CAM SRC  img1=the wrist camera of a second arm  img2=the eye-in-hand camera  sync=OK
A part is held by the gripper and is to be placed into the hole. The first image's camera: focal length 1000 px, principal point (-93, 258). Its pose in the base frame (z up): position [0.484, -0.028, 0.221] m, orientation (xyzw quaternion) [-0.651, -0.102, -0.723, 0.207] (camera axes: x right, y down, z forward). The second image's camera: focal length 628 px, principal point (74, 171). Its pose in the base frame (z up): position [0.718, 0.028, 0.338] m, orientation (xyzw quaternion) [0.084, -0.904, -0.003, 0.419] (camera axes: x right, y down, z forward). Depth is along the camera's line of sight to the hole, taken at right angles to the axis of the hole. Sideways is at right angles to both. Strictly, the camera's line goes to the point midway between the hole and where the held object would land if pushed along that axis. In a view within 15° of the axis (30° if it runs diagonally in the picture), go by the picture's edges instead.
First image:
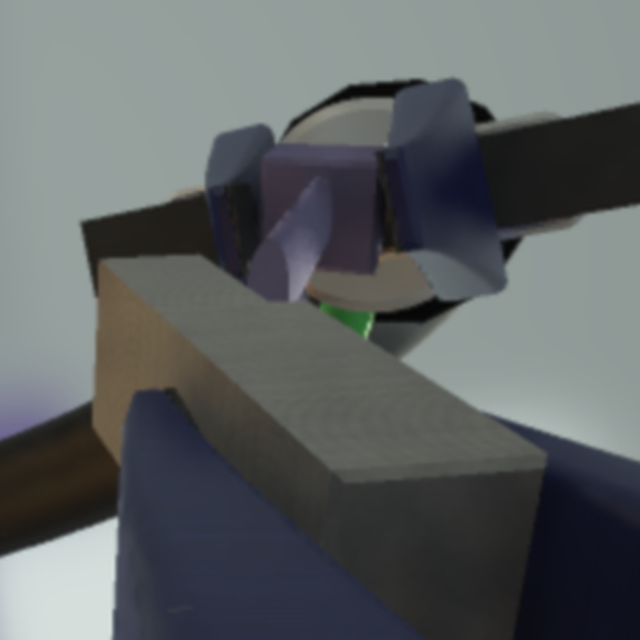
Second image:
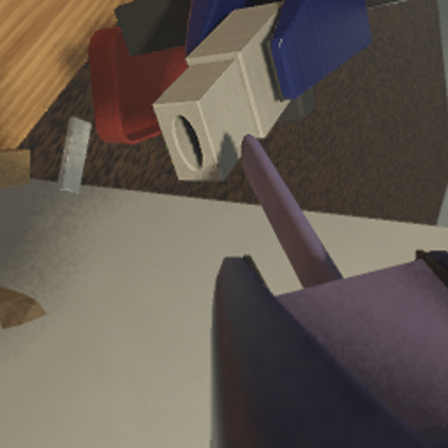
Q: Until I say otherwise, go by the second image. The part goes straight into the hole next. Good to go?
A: No. Swing the part's back end 21 degrees to the left and 28 degrees further from the camera, pivoting on its tip. Shift the part 14.3 mm to the left and 8.4 mm further from the camera. Then guide it straight in.
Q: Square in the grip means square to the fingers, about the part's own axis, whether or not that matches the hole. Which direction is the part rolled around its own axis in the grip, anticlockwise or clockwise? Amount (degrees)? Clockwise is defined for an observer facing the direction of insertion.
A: 16 degrees anticlockwise
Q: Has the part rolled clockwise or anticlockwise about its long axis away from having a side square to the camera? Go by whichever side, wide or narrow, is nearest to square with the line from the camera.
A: Clockwise
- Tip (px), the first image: (267, 294)
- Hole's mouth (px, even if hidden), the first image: (143, 340)
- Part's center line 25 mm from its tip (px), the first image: (293, 253)
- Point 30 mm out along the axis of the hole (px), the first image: (73, 268)
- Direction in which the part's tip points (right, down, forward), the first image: [-0.46, 0.20, -0.86]
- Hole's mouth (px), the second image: (187, 143)
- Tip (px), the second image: (254, 163)
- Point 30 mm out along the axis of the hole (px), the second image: (122, 222)
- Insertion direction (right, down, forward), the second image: [0.55, -0.55, 0.63]
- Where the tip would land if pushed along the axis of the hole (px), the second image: (258, 157)
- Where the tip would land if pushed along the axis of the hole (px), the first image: (275, 300)
